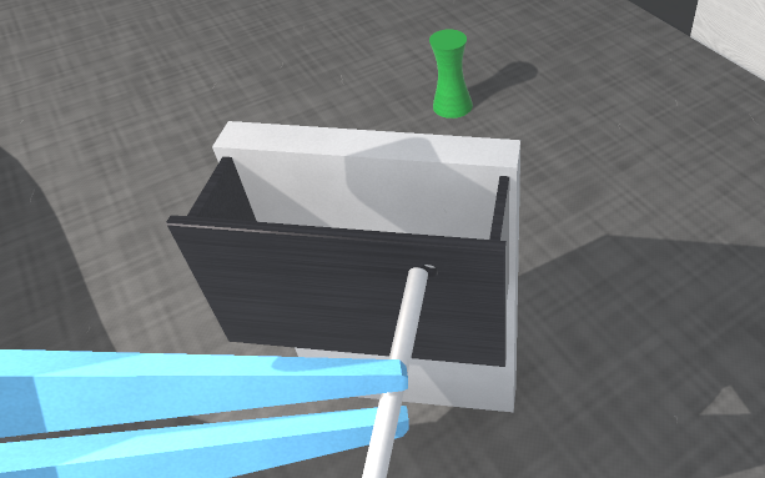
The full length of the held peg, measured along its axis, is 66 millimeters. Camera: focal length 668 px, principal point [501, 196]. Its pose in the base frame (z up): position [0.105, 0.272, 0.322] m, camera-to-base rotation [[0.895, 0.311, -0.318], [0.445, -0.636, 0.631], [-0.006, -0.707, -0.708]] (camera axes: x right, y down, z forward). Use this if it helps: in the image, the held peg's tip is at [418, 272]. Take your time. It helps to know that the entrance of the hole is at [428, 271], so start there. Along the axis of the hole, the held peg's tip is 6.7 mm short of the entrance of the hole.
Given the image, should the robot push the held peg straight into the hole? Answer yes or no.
No. Tilt the held peg's rear end 7° closer to the camera, pivoting on its tip. Shift the held peg 2.5 mm right and 7.4 mm farther from the camera. Then push it straight in.
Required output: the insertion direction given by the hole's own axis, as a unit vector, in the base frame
[-0.35, 0.94, 0.00]
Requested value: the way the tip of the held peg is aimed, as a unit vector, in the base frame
[-0.34, 0.93, 0.12]
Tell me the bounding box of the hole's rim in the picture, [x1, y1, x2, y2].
[418, 264, 438, 277]
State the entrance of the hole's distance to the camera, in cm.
18.8 cm
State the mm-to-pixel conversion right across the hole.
3.6
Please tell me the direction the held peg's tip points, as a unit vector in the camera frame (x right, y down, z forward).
[0.11, -0.79, 0.61]
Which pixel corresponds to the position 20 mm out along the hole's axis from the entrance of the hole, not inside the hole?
[414, 331]
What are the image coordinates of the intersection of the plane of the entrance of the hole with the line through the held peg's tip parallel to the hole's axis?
[423, 252]
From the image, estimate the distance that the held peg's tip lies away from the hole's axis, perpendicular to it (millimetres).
7.8 mm
